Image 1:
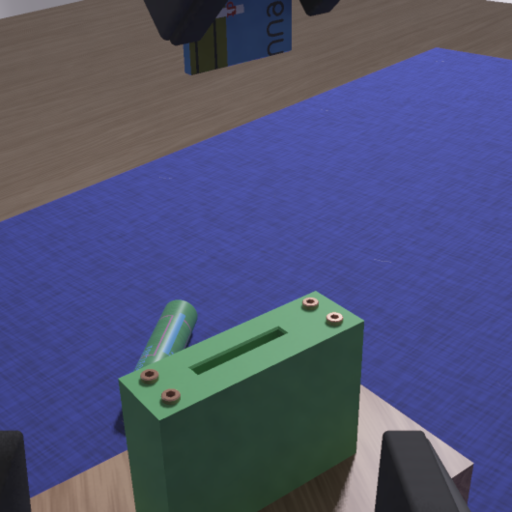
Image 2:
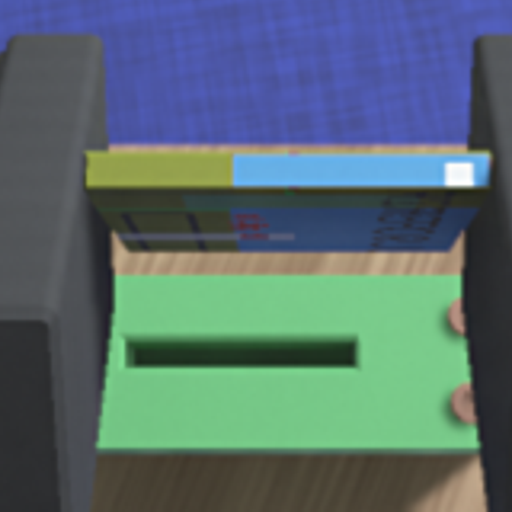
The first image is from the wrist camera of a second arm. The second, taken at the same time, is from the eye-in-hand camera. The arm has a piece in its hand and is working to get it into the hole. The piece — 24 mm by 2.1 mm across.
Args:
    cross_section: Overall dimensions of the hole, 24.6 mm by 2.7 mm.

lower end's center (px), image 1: (239, 62)
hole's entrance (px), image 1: (239, 349)
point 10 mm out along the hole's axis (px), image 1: (238, 312)
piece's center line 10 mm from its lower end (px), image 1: (238, 8)
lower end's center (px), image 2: (288, 239)
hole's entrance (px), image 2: (239, 353)
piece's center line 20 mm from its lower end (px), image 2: (288, 200)
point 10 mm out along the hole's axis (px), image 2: (236, 346)
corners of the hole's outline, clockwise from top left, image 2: (124, 340), (354, 340), (354, 366), (123, 367)
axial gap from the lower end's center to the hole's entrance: 63 mm
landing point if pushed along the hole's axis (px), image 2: (290, 313)
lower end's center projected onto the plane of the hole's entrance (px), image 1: (247, 333)

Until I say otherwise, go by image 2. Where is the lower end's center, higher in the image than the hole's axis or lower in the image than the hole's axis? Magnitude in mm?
4 mm higher

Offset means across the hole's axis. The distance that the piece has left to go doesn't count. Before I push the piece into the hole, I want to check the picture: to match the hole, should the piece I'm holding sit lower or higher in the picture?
lower

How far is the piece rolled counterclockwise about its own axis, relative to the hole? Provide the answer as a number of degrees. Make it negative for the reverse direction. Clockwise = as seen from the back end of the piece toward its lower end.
0

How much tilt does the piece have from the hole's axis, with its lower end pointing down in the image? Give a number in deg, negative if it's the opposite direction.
0

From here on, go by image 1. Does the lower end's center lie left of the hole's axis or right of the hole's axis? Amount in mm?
2 mm right

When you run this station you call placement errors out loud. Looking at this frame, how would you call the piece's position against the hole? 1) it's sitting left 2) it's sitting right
2
